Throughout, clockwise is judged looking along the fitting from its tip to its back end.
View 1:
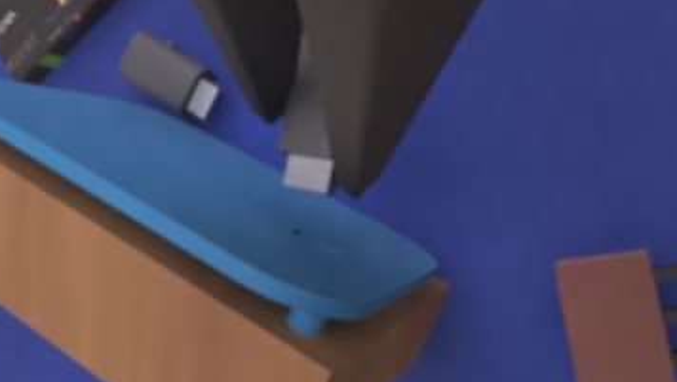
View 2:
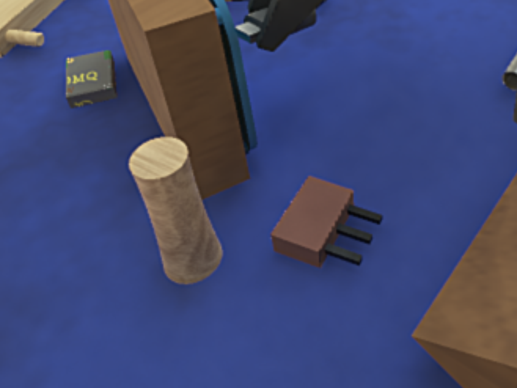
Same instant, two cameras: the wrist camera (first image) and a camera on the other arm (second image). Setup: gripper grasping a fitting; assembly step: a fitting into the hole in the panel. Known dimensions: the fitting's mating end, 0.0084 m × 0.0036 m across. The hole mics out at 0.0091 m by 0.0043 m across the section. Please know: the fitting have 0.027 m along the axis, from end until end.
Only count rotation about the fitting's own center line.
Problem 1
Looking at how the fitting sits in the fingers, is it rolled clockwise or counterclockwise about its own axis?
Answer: Counterclockwise
